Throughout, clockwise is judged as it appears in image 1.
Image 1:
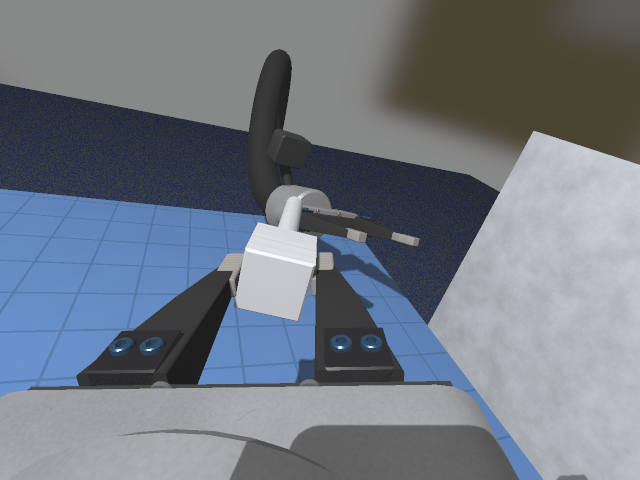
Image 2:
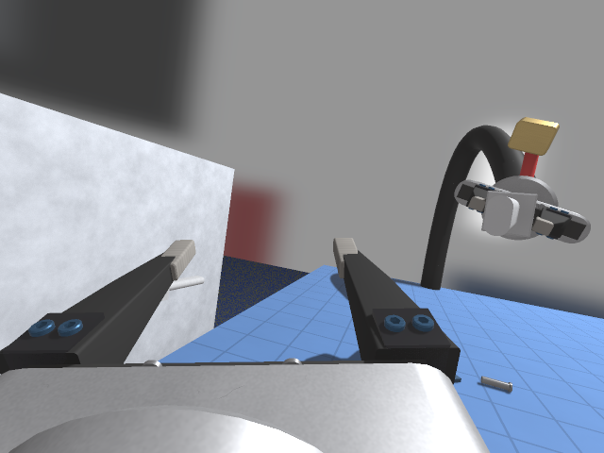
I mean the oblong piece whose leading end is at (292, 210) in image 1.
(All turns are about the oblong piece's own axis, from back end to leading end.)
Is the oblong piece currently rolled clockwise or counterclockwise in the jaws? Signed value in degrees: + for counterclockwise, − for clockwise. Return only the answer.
-15.5
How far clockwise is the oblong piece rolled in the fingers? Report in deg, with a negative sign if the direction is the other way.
15.5
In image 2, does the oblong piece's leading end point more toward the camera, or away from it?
toward
